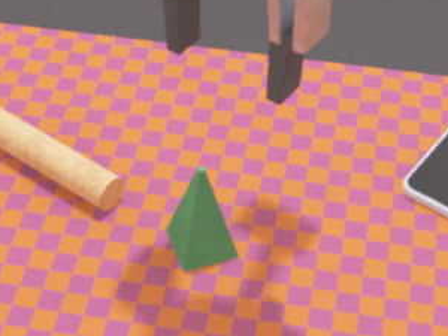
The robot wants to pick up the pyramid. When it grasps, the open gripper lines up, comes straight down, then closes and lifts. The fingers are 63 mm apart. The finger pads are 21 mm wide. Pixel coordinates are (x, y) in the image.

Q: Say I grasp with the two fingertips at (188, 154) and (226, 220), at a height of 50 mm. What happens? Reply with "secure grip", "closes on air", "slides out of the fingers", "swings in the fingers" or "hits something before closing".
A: secure grip
